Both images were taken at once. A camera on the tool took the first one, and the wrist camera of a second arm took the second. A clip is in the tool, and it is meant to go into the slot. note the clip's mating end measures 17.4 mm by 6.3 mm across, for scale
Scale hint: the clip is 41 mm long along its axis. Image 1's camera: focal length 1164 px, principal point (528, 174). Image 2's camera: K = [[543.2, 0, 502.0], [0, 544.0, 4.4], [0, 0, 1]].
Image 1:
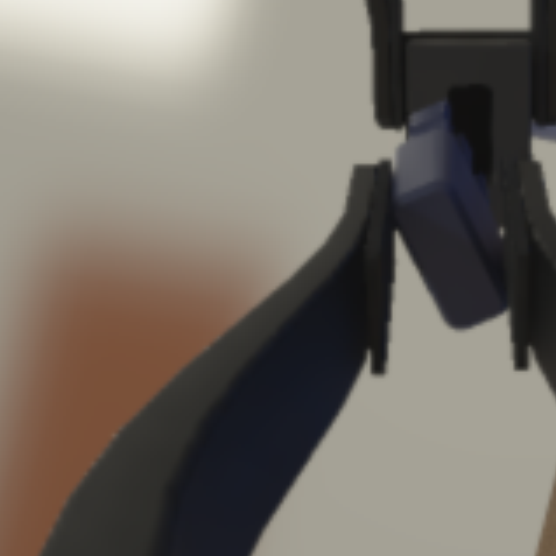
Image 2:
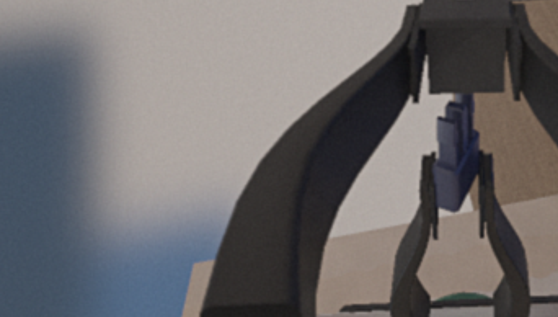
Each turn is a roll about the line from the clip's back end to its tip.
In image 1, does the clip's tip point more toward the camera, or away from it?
away
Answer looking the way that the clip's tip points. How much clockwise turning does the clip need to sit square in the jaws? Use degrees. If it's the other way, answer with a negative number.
23.6
